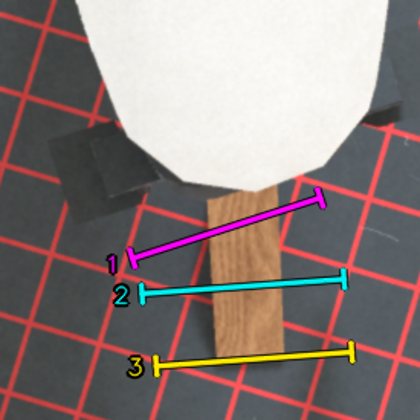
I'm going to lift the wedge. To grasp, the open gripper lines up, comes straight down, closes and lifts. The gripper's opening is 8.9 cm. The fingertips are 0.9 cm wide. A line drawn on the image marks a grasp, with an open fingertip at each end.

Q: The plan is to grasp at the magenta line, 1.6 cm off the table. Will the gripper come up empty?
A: No
